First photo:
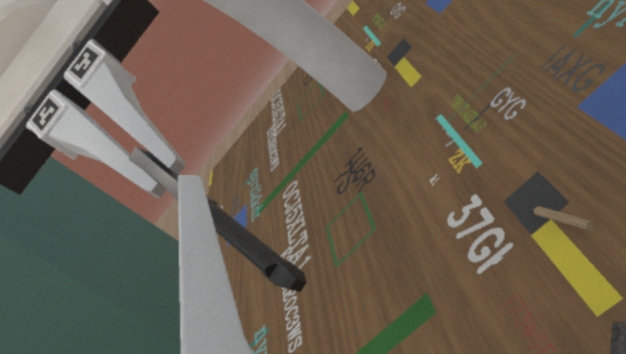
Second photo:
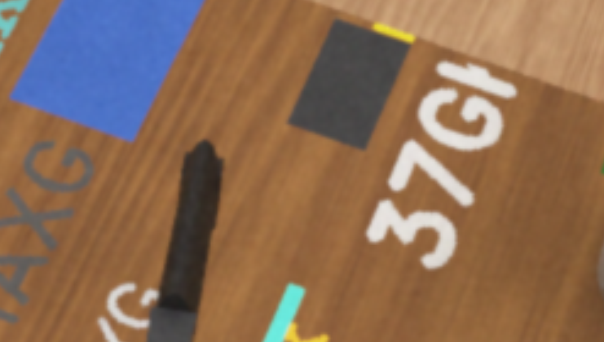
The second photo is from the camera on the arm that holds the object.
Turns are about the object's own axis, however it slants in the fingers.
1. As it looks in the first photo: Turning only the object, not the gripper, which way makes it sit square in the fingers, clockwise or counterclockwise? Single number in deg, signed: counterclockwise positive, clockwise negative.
-12
